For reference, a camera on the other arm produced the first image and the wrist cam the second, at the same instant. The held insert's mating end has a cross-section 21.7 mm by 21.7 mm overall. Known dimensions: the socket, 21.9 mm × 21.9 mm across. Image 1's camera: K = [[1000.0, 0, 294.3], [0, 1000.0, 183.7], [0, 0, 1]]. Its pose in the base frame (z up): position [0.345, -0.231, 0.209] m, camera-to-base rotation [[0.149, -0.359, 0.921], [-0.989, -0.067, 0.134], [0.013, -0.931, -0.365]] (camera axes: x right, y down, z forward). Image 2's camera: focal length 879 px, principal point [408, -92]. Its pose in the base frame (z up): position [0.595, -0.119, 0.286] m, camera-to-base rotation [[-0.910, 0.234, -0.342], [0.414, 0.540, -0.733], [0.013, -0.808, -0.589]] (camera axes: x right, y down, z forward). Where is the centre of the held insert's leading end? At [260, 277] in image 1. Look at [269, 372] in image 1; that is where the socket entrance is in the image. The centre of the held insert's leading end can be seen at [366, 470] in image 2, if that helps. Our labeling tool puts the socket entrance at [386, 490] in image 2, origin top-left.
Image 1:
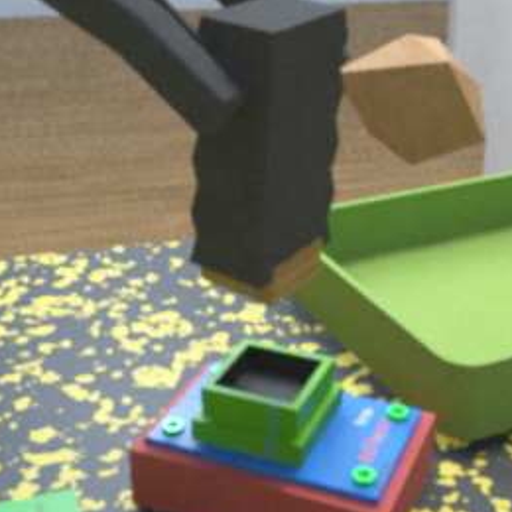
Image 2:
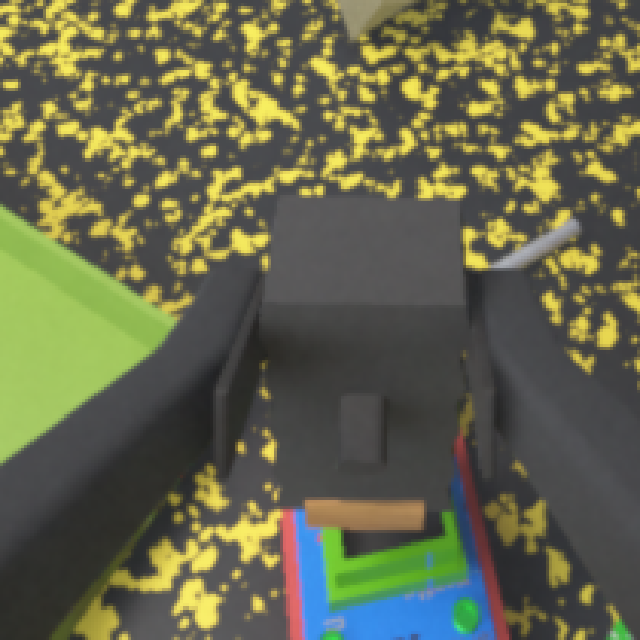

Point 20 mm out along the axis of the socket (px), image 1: [269, 303]
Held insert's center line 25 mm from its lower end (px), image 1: [265, 188]
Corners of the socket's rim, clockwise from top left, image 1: [248, 343], [324, 360], [292, 404], [212, 384]
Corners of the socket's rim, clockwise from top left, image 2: [330, 447], [425, 428], [446, 536], [343, 560]
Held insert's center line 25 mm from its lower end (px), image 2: [366, 401]
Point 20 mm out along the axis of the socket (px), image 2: [386, 449]
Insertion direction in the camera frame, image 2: [-0.01, 0.81, 0.59]
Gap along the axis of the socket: 24 mm
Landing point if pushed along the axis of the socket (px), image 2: [367, 518]
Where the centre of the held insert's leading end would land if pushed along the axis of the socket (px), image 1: [260, 359]
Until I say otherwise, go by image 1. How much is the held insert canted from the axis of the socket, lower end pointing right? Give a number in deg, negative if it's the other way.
-2.7
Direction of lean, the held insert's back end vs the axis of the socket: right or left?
Right
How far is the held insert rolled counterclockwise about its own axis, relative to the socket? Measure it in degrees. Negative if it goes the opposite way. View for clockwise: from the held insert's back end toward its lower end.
-11.2
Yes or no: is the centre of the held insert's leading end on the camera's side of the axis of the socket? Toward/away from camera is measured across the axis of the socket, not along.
No
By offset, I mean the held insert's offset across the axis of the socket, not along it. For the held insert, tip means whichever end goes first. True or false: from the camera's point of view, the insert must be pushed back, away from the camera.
False
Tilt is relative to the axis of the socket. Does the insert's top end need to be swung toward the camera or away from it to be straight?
The top end needs to be swung away from the camera.
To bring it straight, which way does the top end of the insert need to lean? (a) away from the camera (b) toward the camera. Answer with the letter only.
a
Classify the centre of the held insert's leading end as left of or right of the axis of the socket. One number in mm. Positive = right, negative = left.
-2
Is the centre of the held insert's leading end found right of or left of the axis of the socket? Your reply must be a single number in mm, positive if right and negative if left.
-2
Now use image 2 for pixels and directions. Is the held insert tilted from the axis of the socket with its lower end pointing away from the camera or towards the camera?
Towards
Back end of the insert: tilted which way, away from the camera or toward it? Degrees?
Away from the camera, 3.8°
